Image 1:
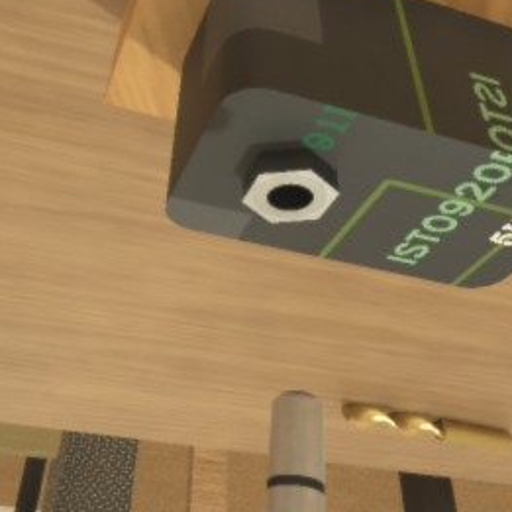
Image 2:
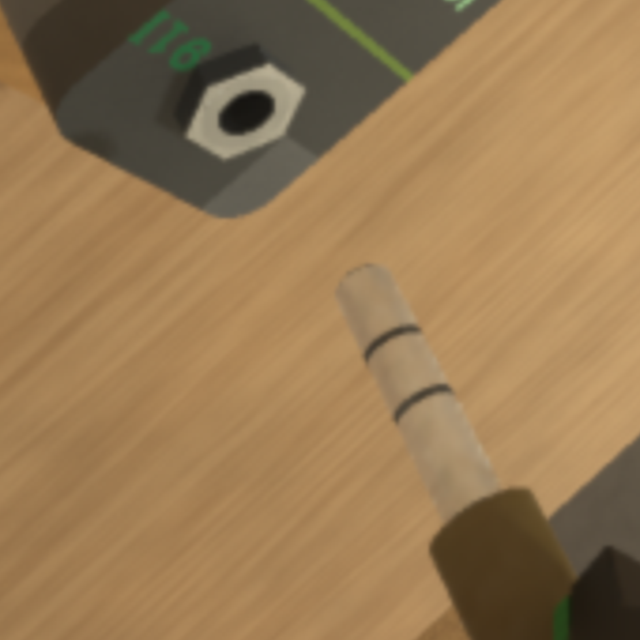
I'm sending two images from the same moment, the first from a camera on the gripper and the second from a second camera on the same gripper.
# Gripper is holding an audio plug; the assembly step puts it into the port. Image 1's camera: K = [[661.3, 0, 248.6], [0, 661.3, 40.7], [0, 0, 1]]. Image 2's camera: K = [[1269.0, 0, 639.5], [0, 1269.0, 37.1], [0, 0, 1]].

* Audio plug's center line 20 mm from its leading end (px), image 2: (437, 433)
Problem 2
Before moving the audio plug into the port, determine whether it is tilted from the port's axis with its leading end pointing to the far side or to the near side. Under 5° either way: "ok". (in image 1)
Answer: ok
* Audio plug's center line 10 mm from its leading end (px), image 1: (295, 494)
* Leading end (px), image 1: (298, 397)
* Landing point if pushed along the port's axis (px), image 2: (258, 114)
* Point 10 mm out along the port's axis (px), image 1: (292, 259)
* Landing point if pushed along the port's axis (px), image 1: (289, 204)
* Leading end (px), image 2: (359, 277)
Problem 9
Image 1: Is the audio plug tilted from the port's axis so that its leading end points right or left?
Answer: Right
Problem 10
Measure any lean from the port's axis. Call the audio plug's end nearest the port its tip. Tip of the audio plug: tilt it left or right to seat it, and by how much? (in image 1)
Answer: Left by 4°
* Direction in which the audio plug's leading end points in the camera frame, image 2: [-0.51, -0.66, 0.55]
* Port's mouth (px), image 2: (246, 112)
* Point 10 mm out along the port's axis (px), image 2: (281, 169)
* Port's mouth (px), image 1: (290, 197)
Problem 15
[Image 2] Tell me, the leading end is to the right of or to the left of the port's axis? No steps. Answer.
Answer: Right
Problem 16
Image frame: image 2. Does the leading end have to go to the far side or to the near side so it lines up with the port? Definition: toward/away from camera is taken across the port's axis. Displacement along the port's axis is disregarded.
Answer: Near side
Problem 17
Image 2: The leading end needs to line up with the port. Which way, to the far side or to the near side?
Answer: Near side
